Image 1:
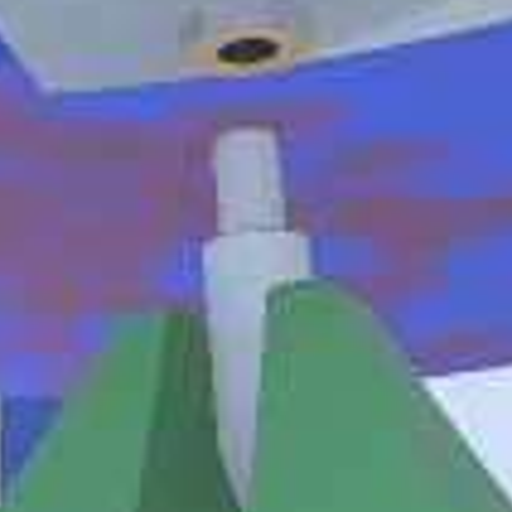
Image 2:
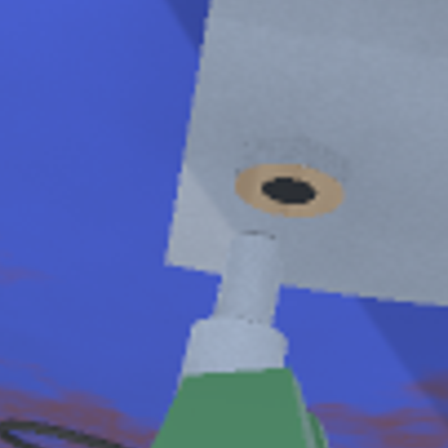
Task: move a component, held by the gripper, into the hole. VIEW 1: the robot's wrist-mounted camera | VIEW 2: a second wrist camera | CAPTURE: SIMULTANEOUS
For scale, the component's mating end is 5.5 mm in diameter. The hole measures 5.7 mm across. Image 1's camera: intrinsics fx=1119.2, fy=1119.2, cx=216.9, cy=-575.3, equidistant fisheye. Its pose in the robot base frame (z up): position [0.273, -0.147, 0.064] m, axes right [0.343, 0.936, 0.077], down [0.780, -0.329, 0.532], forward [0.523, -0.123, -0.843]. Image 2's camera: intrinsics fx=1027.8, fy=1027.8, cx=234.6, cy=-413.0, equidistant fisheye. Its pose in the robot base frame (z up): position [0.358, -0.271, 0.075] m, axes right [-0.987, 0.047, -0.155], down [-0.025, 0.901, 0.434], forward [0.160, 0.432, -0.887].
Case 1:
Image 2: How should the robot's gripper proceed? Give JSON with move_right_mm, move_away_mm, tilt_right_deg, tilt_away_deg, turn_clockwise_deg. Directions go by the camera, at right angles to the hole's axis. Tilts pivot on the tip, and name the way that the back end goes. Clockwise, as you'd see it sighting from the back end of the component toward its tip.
{"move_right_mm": 2.2, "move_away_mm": 1.7, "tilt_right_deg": 1, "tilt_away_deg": 1, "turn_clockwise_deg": 0}
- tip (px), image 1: (243, 133)
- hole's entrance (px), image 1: (248, 51)
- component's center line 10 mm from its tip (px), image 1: (253, 234)
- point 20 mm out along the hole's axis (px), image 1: (270, 252)
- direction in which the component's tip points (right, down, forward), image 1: [-0.07, -0.55, 0.83]
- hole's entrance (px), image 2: (289, 191)
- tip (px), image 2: (258, 240)
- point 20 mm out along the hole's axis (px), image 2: (262, 361)
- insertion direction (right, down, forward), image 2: [0.16, -0.43, 0.89]
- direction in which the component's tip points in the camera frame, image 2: [0.17, -0.42, 0.89]
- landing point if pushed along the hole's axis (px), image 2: (268, 180)
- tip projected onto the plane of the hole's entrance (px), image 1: (236, 63)
